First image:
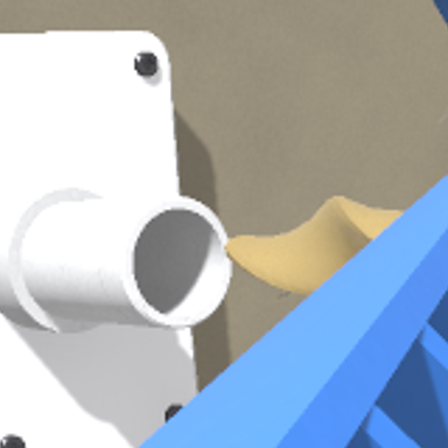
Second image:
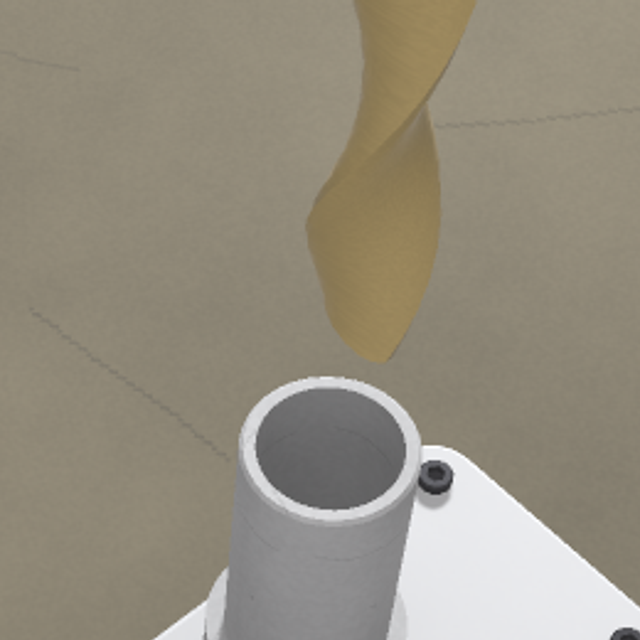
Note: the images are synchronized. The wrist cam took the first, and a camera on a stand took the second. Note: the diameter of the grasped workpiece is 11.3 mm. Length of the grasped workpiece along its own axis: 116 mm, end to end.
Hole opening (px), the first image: x=179, y=262
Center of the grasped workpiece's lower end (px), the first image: x=264, y=258
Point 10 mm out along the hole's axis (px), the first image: x=221, y=263
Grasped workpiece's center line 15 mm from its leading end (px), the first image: x=330, y=247
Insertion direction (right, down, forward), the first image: [-0.70, 0.04, 0.71]
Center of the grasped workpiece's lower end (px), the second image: x=359, y=319
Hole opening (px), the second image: x=330, y=447
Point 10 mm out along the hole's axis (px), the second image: x=340, y=380
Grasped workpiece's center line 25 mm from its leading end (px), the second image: x=394, y=80
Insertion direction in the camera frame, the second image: [0.01, 0.44, 0.90]
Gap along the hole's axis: 18.5 mm
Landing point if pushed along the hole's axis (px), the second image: x=340, y=448
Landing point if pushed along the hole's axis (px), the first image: x=183, y=257
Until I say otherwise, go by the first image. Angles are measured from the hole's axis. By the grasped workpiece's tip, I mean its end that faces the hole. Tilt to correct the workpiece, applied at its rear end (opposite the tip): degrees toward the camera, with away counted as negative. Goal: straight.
-5.5°
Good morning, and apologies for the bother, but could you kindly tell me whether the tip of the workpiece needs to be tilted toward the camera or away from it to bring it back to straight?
Toward
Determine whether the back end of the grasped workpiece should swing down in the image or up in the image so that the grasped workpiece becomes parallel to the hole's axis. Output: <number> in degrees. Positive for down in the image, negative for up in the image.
+5.1
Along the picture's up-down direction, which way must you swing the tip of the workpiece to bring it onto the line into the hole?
Upward
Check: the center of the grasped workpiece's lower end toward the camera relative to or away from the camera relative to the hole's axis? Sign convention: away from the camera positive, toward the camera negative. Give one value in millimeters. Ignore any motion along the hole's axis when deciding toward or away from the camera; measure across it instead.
+0.6
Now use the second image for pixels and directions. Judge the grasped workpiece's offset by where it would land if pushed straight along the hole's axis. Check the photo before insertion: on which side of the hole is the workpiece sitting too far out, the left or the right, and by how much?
The right, 0.9 mm
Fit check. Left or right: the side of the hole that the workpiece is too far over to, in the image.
Right
